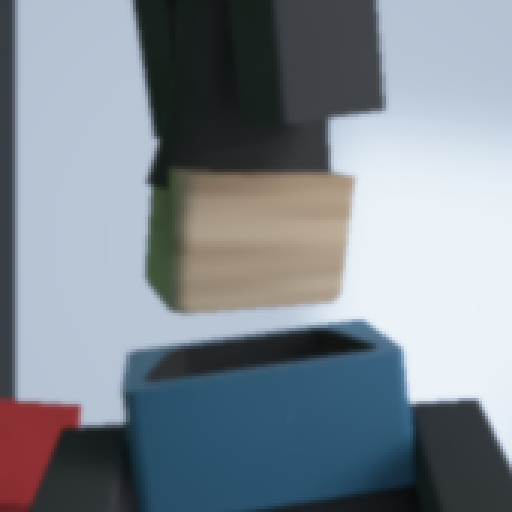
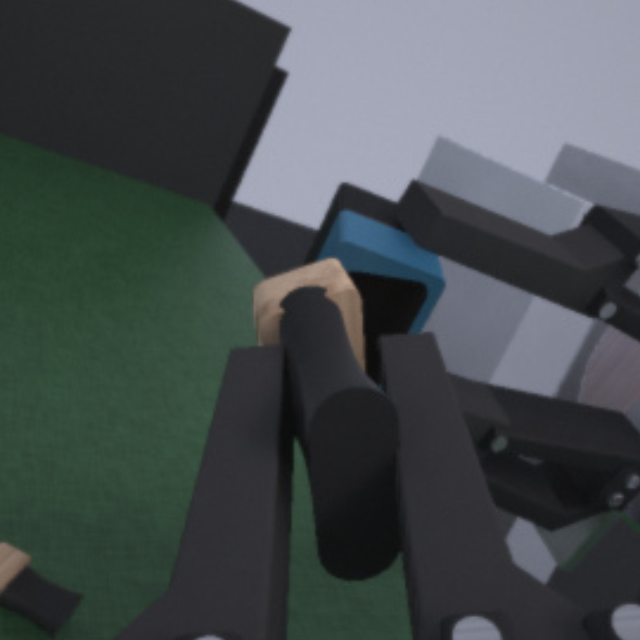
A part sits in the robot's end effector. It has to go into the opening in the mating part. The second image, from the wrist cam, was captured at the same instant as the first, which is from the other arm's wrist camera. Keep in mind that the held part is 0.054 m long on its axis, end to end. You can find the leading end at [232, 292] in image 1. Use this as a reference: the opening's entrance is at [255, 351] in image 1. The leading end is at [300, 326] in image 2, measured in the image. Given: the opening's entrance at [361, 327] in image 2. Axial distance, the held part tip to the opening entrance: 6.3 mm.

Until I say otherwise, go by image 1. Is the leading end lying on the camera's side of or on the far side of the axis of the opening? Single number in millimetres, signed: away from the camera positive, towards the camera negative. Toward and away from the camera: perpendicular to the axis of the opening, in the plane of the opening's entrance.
13
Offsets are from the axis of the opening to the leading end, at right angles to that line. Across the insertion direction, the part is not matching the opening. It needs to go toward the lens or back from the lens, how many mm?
Toward the lens, 13 mm.
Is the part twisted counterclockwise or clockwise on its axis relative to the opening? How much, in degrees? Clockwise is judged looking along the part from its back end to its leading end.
Counterclockwise, 26°
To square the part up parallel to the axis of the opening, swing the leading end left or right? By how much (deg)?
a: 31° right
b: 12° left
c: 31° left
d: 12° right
d
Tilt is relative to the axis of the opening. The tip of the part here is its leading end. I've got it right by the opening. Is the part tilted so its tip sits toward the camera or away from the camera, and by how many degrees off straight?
Tip away from the camera, 7°
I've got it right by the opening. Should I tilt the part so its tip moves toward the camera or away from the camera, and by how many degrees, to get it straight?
Tip toward the camera, 7°
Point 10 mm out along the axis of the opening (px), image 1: [246, 277]
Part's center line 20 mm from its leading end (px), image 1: [245, 157]
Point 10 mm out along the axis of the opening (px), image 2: [362, 354]
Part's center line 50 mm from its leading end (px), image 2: [352, 471]
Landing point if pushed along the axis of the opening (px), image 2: [301, 311]
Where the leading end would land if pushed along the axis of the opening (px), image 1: [237, 334]
